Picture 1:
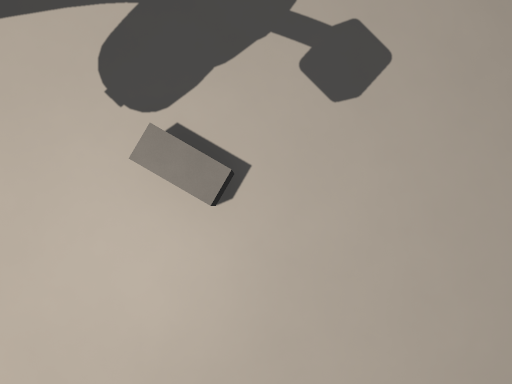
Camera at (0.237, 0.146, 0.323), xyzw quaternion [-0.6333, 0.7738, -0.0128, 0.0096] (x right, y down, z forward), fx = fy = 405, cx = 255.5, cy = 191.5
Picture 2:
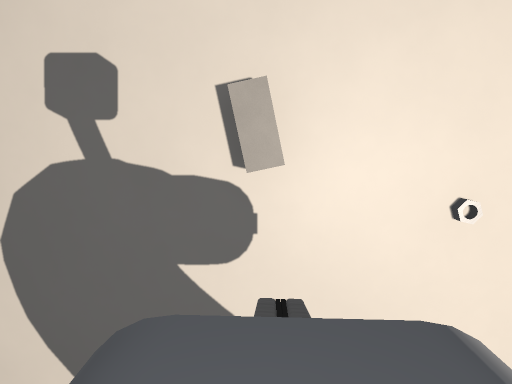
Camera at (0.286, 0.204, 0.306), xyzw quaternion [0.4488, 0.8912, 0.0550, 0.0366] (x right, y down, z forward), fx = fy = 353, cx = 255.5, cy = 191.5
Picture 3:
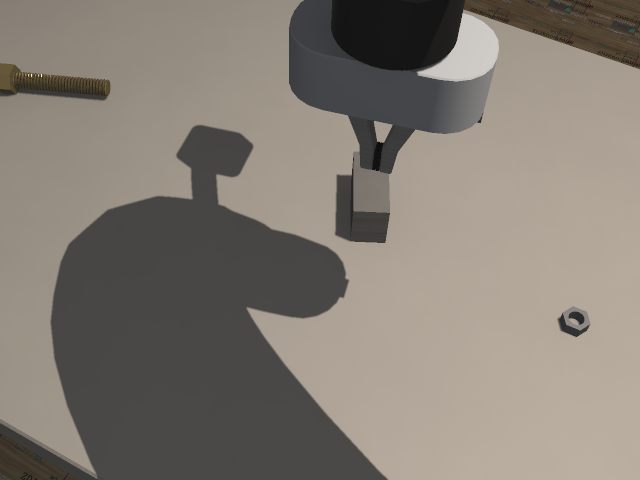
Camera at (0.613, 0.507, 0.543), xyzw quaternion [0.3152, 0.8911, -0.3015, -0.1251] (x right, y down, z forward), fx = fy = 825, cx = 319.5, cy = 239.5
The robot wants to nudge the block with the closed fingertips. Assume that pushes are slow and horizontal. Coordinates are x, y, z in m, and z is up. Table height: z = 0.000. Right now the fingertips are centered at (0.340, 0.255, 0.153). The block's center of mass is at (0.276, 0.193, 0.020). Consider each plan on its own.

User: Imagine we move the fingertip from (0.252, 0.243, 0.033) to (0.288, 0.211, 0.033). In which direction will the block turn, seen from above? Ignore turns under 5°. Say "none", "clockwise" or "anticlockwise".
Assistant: clockwise

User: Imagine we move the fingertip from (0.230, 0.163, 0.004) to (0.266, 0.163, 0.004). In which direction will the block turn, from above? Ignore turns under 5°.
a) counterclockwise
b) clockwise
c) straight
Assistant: a

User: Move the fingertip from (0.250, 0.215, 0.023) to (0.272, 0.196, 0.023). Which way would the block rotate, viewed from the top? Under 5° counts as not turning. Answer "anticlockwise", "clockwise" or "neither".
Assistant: neither

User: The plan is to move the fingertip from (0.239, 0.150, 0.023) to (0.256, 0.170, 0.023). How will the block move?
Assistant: It slides along with almost no turn.

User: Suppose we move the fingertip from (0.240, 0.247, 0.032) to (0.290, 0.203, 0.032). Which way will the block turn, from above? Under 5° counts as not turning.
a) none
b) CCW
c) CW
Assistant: c

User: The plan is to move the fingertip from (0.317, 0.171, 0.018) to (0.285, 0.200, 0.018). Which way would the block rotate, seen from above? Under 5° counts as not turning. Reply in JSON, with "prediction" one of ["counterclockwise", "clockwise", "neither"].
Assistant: {"prediction": "counterclockwise"}

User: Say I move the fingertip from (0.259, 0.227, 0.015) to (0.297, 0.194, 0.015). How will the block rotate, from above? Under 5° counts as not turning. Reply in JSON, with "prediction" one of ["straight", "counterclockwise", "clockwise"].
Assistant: {"prediction": "clockwise"}

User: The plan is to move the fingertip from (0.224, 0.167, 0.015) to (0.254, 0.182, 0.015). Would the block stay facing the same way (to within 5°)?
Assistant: Yes

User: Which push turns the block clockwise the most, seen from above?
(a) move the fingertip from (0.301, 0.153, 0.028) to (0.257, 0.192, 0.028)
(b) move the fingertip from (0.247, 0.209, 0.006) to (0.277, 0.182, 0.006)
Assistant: (a)
